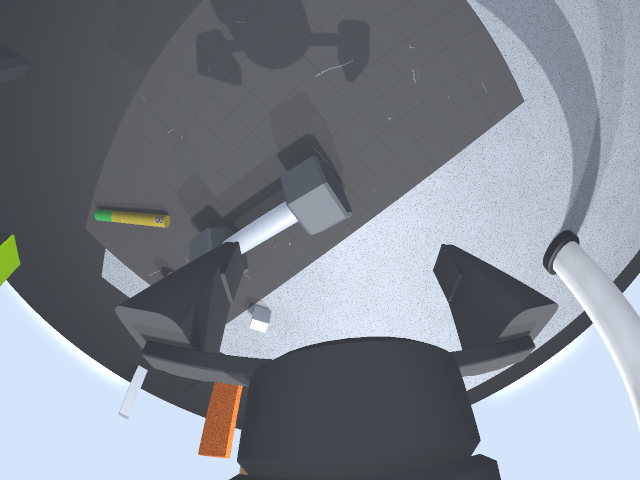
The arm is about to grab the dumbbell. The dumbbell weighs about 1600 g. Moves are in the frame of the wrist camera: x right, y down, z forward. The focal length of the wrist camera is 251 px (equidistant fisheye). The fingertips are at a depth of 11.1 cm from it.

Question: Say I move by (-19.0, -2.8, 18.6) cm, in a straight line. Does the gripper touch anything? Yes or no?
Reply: Yes

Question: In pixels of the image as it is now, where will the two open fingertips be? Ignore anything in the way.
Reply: (156, 225) and (213, 224)

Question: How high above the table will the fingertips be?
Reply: -0.1 cm

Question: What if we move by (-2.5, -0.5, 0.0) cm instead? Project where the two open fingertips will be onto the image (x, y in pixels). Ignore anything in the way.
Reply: (194, 243) and (387, 246)

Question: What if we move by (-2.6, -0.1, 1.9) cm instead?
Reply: (209, 251) and (376, 254)
